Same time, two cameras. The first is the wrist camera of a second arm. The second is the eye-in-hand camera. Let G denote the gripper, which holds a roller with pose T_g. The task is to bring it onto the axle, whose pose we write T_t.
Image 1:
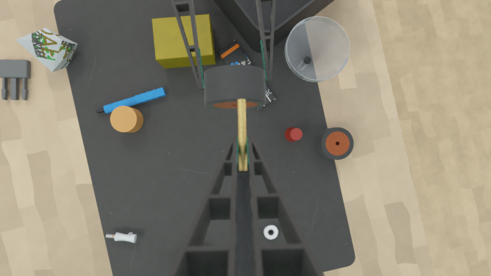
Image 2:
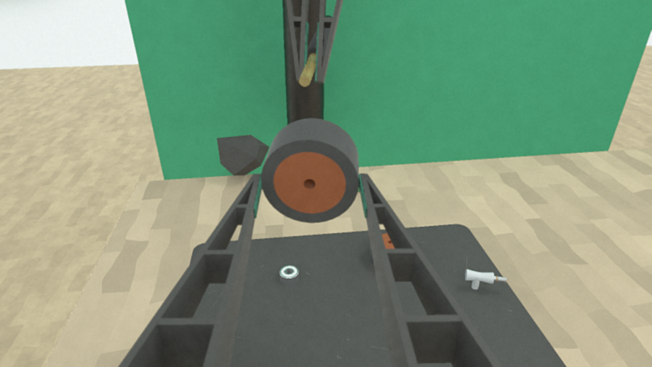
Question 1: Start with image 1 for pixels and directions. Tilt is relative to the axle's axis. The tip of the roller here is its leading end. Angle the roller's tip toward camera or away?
away

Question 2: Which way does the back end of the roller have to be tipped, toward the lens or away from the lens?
Toward the lens

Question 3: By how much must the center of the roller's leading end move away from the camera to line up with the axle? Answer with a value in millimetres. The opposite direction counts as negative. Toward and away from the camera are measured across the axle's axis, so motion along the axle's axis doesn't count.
-34

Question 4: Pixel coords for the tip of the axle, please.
(241, 99)

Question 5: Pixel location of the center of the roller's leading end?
(235, 105)

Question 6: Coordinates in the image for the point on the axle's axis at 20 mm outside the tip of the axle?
(240, 61)

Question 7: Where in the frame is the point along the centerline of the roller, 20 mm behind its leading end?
(234, 74)

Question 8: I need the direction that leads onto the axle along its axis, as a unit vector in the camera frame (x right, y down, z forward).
[0.02, 1.00, -0.01]

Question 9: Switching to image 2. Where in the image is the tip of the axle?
(304, 81)

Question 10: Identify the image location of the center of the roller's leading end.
(313, 158)

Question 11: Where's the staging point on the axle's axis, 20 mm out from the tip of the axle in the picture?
(298, 97)

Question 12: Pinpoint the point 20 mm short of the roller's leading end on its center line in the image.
(309, 183)

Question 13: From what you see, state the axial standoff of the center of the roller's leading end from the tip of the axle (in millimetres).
1 mm

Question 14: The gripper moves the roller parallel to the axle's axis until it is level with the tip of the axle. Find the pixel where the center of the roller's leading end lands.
(314, 157)

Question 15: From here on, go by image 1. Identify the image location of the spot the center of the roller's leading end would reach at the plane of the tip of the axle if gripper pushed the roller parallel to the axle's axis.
(235, 106)

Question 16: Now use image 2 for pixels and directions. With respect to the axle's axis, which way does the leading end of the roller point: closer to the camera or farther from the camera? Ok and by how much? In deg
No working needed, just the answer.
closer, 2°
